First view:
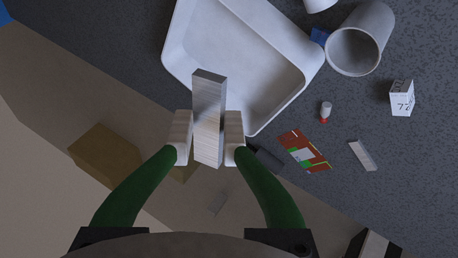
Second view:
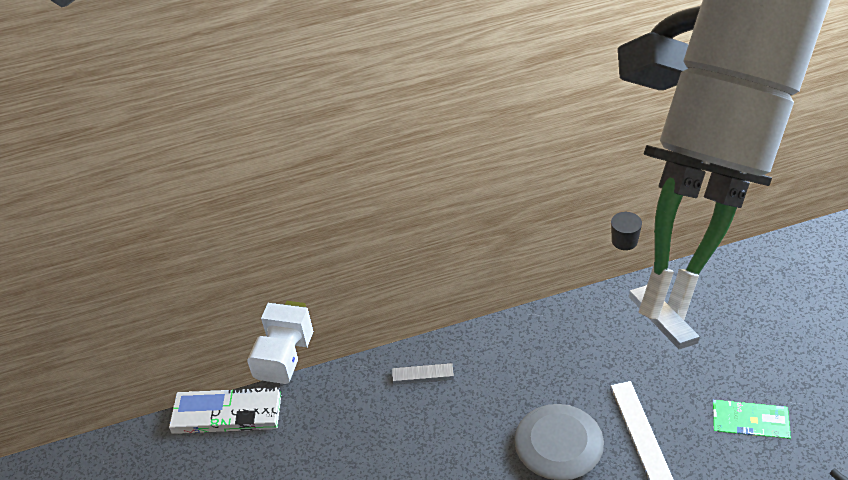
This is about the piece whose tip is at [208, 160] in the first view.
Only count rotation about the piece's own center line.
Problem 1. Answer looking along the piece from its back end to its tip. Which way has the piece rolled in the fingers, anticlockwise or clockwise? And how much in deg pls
25° clockwise

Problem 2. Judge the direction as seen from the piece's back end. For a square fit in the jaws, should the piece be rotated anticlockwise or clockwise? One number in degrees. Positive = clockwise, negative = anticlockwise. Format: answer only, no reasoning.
-25

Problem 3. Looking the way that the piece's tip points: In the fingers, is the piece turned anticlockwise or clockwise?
clockwise

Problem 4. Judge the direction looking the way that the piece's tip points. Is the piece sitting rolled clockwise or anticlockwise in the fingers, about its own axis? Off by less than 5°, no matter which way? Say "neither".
clockwise
